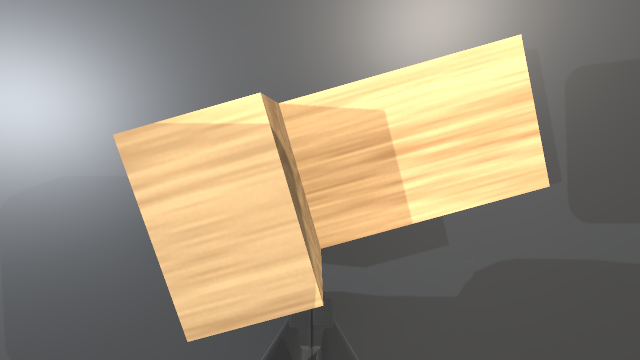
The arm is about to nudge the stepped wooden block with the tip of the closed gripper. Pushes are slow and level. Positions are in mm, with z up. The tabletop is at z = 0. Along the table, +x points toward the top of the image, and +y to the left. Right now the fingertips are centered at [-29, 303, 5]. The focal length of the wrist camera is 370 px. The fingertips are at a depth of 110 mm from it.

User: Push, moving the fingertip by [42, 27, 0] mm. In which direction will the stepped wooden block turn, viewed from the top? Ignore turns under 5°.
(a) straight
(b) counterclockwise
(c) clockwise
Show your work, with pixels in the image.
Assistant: The push goes from [311, 323] to [216, 185].
In the image, it goes mostly up.
The center of mass is at [323, 172]. Projected to the push's height, it's at [322, 167].
The push's line passes left of the center of mass.
Pushing up, left of the center of mass, turns it clockwise.
Answer: c

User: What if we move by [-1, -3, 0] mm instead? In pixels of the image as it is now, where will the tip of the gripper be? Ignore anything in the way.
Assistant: [320, 326]

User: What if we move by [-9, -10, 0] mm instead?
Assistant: [342, 351]
